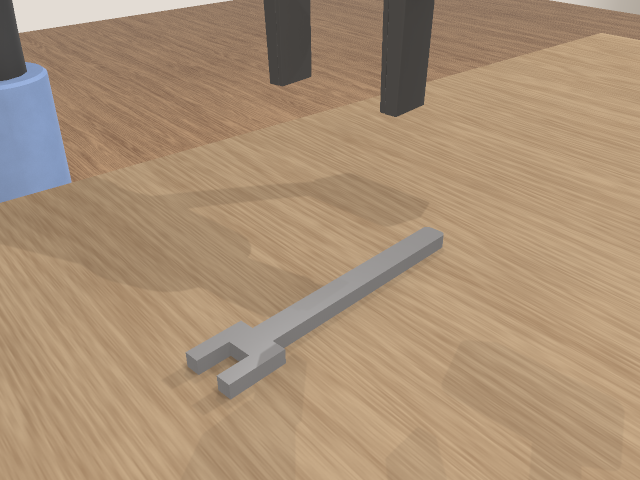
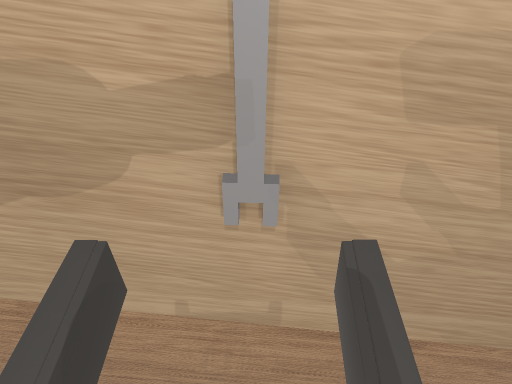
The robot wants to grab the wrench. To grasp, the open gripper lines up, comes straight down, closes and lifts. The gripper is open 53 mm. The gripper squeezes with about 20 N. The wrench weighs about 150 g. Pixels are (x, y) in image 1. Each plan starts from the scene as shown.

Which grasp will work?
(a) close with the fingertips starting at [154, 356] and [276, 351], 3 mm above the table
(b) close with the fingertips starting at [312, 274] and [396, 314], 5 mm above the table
(b)

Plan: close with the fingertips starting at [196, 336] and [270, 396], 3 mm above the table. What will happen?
It's held firmly, and lifts cleanly.

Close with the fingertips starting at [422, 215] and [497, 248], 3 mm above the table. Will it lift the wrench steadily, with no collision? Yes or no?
No

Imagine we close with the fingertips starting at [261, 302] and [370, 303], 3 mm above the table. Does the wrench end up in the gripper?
Yes.

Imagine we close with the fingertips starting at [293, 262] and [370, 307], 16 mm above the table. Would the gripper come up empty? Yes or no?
Yes
